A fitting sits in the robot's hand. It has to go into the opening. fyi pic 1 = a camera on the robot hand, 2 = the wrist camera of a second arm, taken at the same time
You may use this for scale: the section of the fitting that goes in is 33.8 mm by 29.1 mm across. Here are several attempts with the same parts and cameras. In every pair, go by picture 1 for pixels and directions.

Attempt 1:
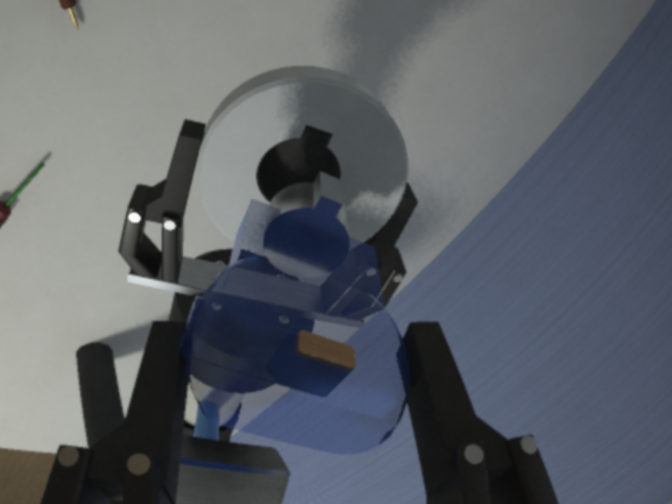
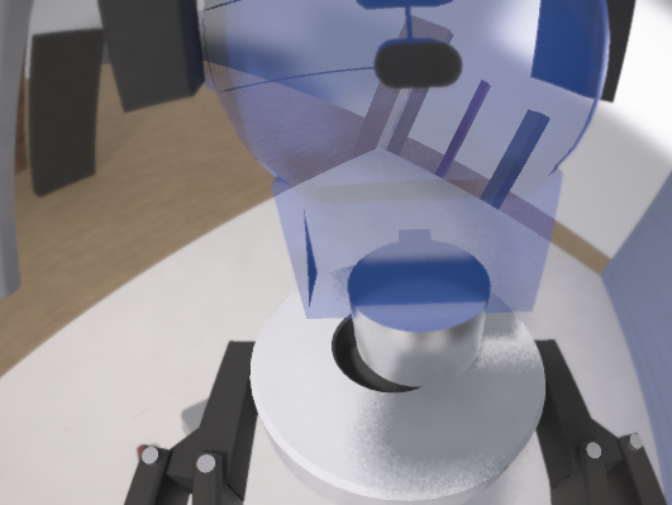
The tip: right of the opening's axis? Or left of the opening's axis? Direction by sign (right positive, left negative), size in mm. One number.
0.6

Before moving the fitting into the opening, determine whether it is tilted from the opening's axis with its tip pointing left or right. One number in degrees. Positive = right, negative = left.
5.6

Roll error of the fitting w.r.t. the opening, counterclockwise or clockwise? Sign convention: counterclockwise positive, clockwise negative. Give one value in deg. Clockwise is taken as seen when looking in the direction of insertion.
-2.2

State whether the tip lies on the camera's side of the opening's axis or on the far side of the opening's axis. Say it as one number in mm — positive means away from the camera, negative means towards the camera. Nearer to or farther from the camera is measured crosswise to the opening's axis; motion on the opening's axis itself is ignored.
10.1
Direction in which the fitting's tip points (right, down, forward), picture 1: [0.12, -0.66, 0.74]

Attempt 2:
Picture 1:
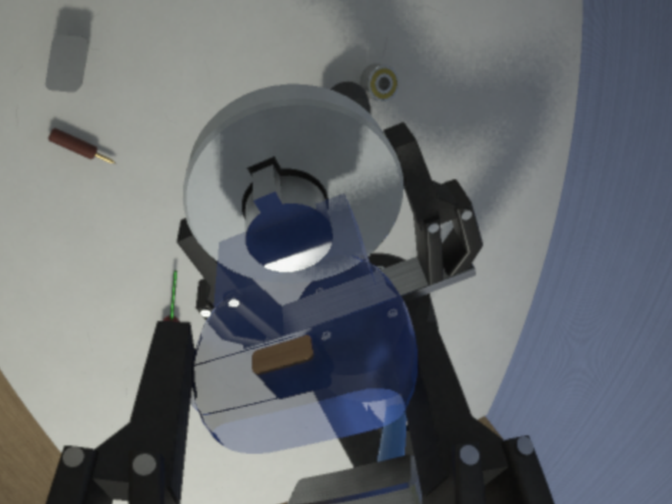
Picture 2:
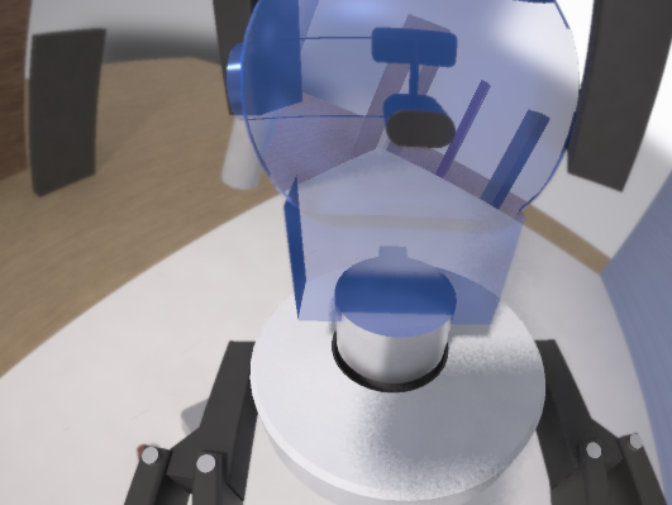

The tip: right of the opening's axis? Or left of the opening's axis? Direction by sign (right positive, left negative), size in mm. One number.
0.1

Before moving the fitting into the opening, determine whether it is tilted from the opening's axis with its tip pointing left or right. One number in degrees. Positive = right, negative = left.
-0.1

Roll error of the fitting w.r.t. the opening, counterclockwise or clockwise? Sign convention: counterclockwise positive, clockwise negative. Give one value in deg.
0.0

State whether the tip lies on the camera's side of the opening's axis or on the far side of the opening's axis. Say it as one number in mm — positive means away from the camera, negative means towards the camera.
0.1
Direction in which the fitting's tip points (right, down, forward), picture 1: [0.00, -0.70, 0.71]

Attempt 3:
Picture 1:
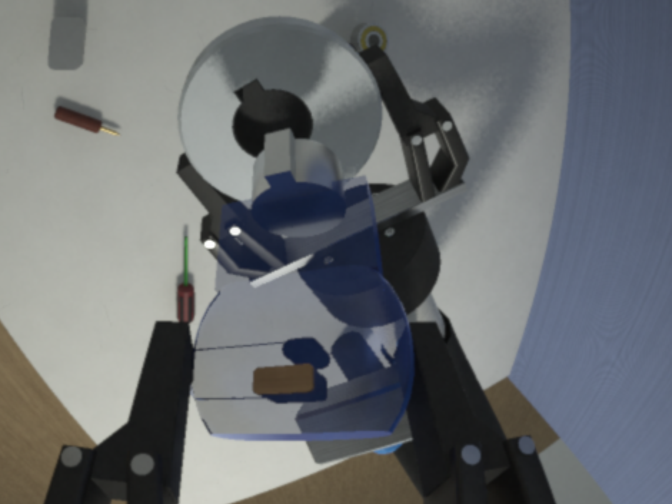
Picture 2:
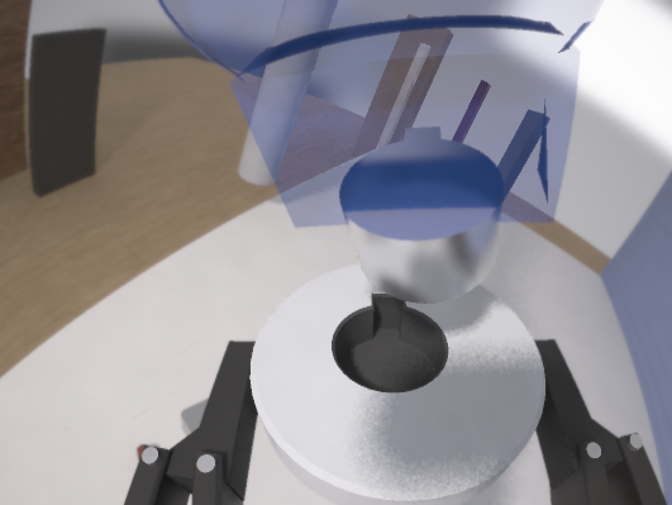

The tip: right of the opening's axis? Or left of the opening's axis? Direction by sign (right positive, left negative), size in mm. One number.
6.0

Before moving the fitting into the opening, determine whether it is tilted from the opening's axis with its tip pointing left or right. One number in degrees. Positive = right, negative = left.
6.7

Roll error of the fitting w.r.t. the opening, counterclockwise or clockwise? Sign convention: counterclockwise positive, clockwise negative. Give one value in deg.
-8.5
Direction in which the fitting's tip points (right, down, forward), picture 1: [0.04, -0.89, 0.44]

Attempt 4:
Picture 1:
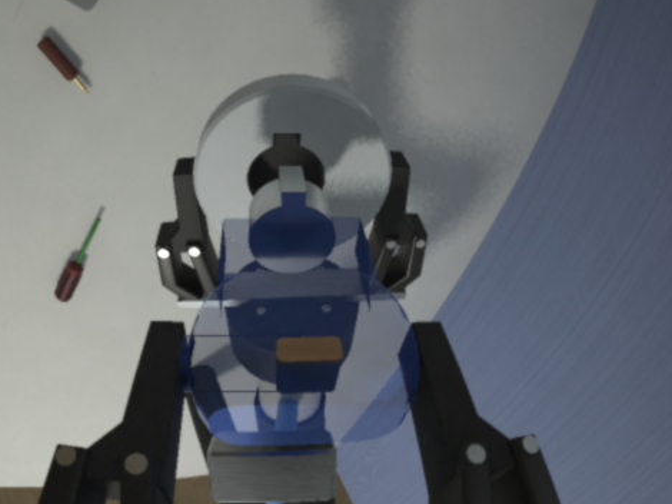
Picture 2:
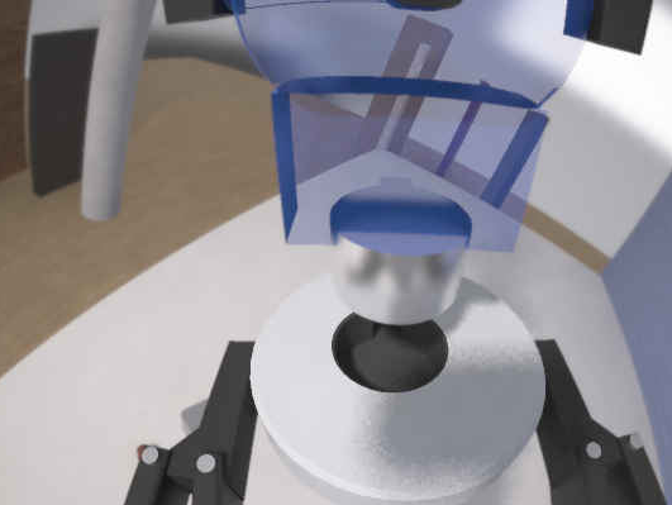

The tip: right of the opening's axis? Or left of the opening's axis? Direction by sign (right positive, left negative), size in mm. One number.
-0.3

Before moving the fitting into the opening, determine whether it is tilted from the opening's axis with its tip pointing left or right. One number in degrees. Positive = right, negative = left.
-0.1

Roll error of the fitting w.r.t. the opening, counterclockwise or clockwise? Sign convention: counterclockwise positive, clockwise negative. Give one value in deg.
0.0

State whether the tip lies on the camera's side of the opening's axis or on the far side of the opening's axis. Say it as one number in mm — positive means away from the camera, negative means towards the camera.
0.2
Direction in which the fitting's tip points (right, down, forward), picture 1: [0.01, -0.69, 0.72]

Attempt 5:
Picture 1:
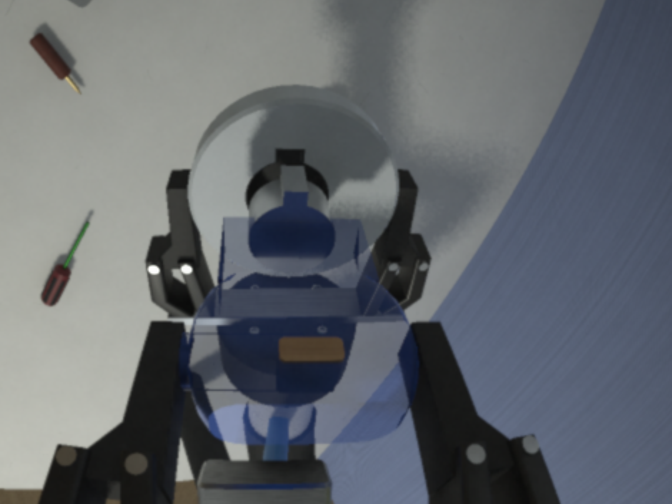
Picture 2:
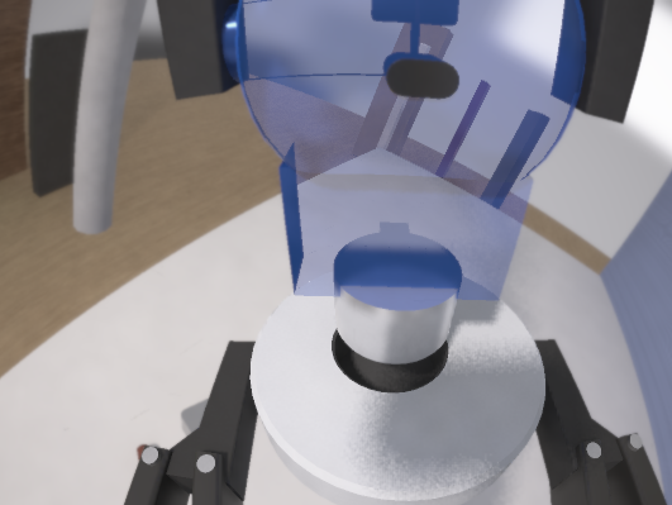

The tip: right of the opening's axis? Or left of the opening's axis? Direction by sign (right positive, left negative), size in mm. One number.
0.0

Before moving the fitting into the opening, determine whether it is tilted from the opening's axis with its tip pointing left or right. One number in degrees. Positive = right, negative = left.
0.0

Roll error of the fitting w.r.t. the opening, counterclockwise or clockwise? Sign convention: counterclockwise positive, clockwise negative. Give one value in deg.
0.0

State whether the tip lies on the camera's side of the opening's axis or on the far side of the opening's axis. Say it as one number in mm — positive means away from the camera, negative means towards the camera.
0.0
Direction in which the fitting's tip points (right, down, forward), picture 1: [0.01, -0.69, 0.72]

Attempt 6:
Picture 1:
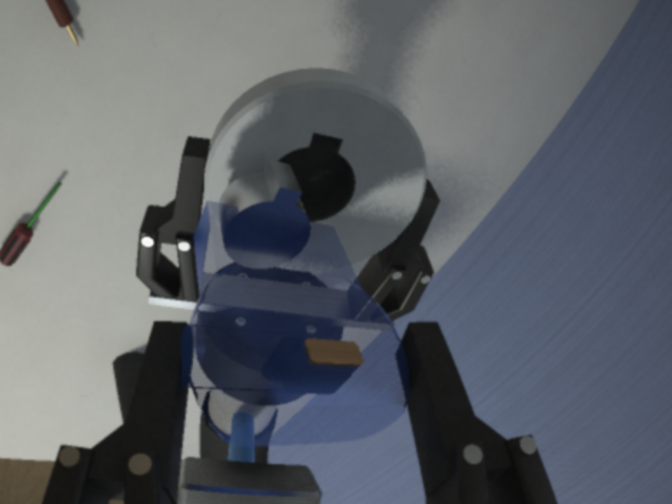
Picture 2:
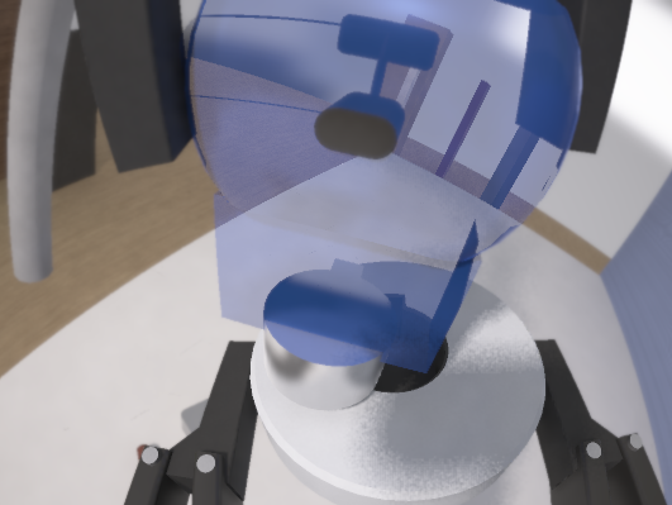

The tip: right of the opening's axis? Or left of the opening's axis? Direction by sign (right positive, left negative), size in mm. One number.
-19.6

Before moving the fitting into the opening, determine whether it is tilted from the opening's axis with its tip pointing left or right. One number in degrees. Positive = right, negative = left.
-9.6

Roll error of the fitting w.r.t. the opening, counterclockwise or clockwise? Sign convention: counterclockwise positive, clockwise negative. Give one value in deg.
-9.2

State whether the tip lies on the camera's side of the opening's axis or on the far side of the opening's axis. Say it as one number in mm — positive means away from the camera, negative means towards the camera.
3.6
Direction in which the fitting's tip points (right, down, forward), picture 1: [-0.16, -0.72, 0.68]
